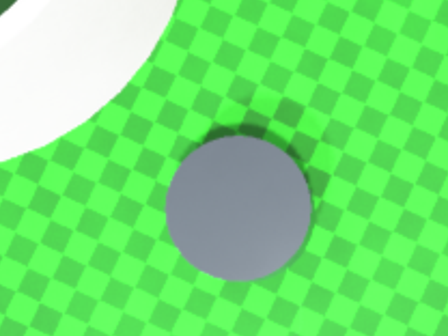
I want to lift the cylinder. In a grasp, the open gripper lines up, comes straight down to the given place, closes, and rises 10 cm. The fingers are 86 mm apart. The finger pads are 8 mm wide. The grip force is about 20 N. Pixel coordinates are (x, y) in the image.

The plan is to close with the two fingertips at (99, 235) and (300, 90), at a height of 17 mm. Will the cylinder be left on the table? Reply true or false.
true
